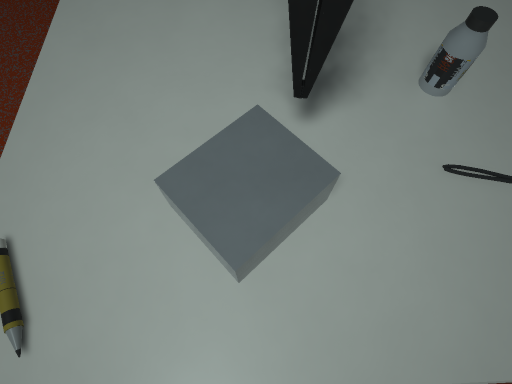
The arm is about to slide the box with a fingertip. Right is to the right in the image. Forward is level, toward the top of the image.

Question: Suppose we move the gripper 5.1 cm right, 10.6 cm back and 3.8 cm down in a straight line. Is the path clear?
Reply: No
